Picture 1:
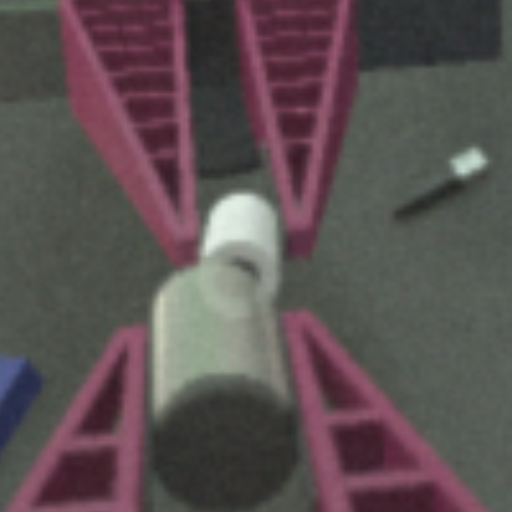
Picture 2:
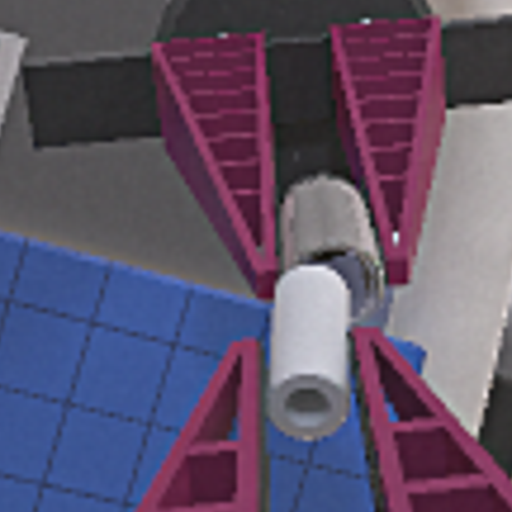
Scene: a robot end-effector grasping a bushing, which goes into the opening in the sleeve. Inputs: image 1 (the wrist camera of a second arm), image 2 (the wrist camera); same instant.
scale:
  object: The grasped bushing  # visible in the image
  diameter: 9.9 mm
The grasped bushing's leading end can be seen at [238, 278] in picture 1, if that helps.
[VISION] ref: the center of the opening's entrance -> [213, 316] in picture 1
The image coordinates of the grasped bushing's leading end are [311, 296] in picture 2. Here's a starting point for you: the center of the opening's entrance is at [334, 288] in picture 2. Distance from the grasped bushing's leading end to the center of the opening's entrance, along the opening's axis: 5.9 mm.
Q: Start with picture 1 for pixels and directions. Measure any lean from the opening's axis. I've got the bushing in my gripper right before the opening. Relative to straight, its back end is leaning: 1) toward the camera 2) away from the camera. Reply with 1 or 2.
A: 2
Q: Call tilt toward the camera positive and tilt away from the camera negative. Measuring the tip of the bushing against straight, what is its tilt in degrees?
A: +8°
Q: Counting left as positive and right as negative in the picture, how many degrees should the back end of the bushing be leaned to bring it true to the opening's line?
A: 4°
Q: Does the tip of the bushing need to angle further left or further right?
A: Further right
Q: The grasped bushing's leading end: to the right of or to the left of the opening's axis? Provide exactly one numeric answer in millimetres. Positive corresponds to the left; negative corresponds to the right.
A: -3
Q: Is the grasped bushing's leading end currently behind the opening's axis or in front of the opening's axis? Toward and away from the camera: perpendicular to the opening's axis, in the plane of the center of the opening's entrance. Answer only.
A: In front
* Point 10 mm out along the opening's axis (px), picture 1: [210, 281]
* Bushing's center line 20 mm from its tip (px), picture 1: [242, 235]
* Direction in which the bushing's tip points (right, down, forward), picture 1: [-0.02, 0.16, -0.99]
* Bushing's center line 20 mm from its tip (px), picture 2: [308, 386]
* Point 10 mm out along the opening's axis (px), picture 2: [340, 319]
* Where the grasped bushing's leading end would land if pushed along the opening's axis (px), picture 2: [309, 278]
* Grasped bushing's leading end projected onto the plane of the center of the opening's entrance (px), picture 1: [241, 299]
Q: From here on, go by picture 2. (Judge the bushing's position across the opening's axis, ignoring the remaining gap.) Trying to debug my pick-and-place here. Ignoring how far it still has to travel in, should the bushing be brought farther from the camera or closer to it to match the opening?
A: Farther
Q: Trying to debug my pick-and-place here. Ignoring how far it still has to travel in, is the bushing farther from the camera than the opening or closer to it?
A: Closer
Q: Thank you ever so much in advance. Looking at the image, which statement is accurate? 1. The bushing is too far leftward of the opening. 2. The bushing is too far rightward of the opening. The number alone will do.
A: 1
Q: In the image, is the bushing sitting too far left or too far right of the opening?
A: Left
